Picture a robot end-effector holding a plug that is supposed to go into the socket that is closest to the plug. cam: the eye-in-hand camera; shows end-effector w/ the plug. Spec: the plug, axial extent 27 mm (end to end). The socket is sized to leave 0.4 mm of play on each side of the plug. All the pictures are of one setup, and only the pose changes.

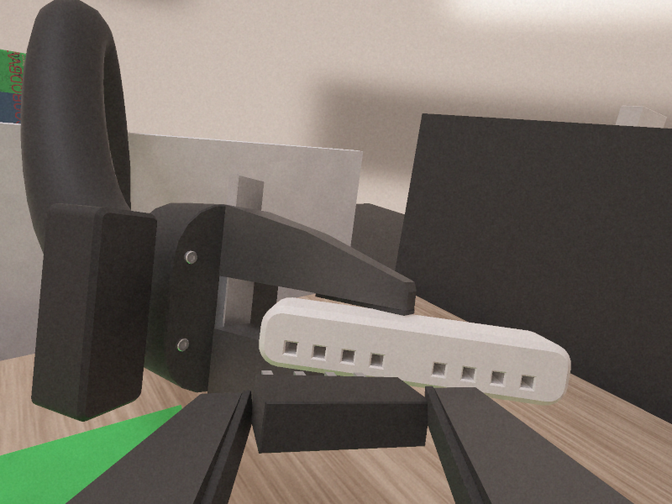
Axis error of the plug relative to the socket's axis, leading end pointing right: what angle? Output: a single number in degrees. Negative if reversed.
-20

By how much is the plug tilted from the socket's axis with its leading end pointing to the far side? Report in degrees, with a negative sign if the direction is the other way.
4

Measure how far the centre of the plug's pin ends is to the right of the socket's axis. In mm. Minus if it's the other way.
-4.1
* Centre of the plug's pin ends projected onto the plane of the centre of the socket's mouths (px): (316,364)
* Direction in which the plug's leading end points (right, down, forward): [-0.31, -0.03, 0.95]

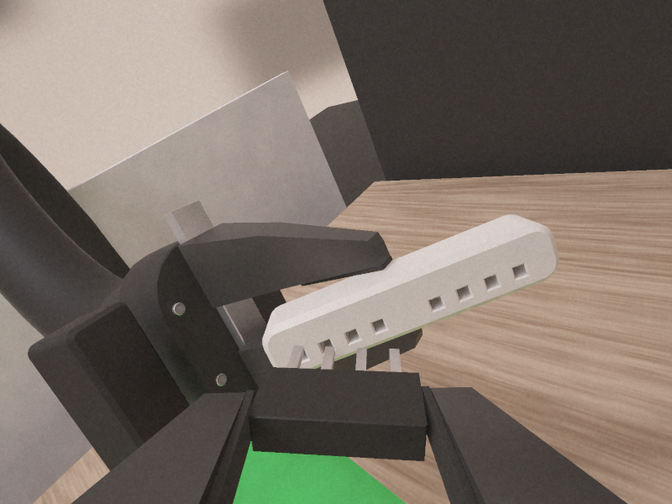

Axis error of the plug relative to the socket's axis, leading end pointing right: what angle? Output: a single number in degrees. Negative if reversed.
7

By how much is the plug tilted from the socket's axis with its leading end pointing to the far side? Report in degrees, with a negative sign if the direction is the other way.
-6

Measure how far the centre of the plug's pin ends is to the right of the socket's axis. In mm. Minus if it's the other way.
1.5
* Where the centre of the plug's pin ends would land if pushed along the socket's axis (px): (344,330)
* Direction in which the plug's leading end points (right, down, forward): [0.09, -0.37, 0.93]

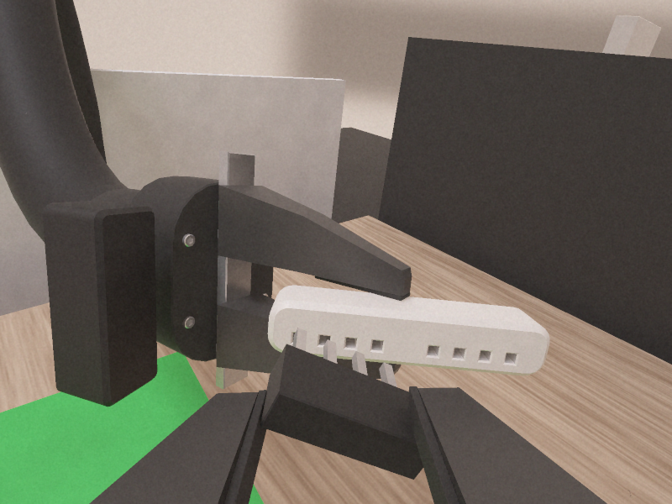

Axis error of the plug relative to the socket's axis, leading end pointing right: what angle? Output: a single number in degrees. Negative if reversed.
-1

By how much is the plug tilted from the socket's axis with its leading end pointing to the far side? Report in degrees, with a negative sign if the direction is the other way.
-9

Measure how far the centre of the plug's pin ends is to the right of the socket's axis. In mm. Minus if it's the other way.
1.5
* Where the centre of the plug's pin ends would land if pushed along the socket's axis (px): (342,322)
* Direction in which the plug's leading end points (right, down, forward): [-0.03, -0.37, 0.93]

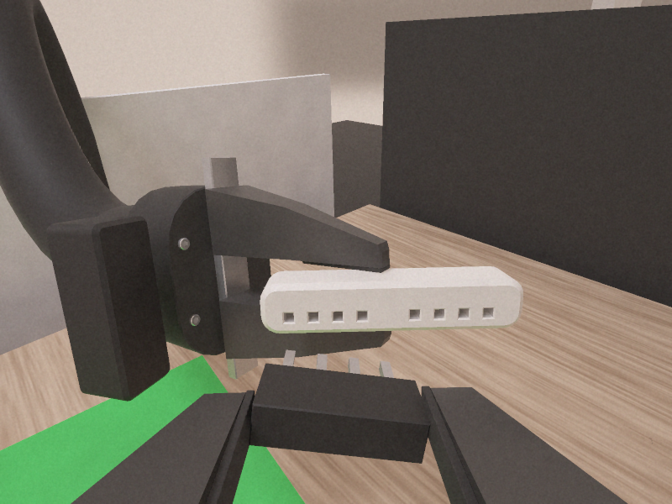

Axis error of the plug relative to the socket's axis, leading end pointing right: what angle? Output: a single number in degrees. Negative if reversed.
0

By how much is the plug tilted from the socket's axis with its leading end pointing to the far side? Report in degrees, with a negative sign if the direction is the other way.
0

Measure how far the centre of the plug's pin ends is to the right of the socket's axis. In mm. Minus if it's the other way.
3.5
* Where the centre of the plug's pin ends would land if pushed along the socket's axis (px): (336,315)
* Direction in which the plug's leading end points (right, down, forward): [-0.01, -0.24, 0.97]

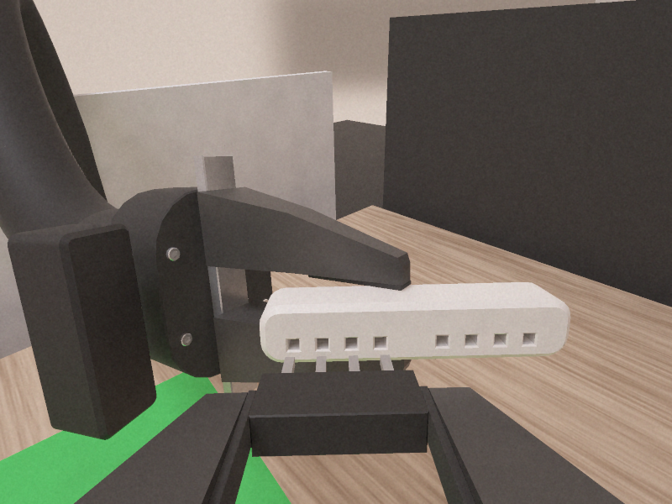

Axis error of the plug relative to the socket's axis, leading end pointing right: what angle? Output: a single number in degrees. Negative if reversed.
0

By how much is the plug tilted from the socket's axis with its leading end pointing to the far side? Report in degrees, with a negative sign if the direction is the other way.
0

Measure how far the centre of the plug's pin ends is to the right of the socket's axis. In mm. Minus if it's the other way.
0.0
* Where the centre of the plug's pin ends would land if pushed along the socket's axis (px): (337,344)
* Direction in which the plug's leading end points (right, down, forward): [-0.01, -0.24, 0.97]

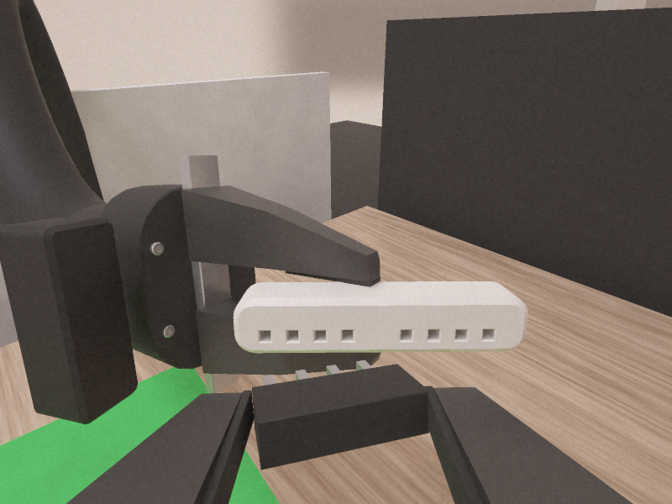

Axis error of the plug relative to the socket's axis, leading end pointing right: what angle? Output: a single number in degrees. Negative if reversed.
-15

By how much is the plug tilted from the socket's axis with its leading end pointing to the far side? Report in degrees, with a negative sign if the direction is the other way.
11

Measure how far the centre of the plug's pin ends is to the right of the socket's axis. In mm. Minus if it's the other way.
3.6
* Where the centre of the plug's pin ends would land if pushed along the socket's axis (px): (318,343)
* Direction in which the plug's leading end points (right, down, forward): [-0.28, -0.08, 0.96]
